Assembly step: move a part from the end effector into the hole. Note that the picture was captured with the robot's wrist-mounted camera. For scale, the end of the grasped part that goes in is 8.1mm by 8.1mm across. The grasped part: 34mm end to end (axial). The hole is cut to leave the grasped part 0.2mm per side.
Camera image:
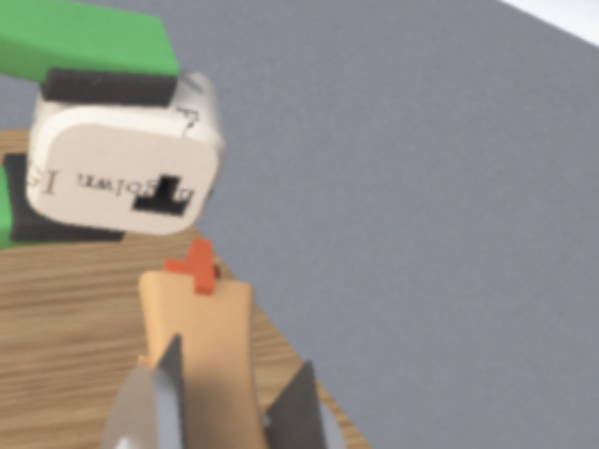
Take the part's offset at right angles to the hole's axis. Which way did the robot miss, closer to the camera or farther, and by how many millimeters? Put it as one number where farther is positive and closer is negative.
-7.3 mm

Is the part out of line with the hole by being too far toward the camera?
Yes

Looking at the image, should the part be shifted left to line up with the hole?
Yes

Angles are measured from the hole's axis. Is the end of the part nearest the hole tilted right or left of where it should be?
right

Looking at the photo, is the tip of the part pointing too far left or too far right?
It's pointing too far right.
